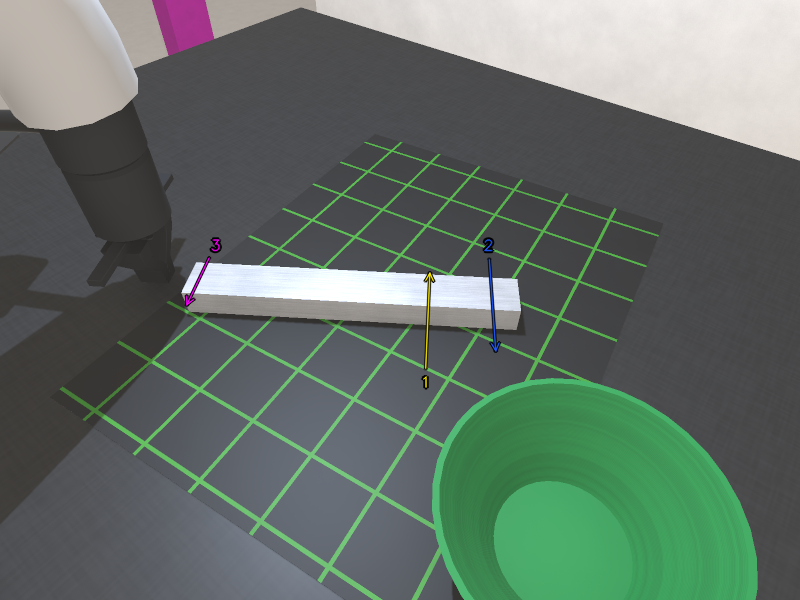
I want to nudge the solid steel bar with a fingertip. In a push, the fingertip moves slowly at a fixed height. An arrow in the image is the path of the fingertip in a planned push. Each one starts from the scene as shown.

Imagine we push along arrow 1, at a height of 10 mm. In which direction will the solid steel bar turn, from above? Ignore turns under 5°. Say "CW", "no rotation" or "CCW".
CCW

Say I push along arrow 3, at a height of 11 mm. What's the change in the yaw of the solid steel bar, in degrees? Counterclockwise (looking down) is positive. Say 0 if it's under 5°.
15
